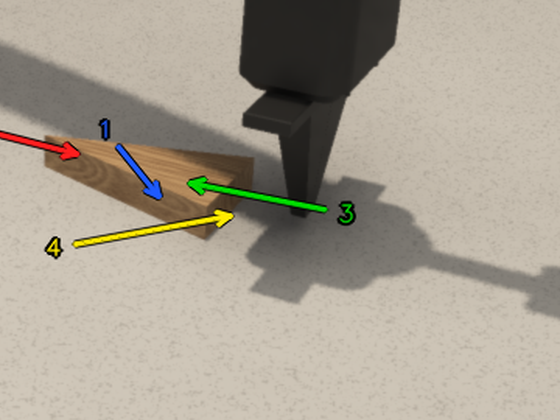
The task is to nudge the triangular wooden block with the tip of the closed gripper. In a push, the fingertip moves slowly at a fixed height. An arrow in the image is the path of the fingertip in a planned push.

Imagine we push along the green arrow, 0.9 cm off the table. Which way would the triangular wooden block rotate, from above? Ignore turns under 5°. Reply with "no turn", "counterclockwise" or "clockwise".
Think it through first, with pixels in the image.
The push goes from (324, 209) to (190, 183).
In the image, it goes mostly left.
The center of mass is at (165, 181). Projected to the push's height, it's at (166, 177).
The push's line passes through the center of mass.
Pushing left, through the center of mass, slides it with almost no turn.
Answer: no turn
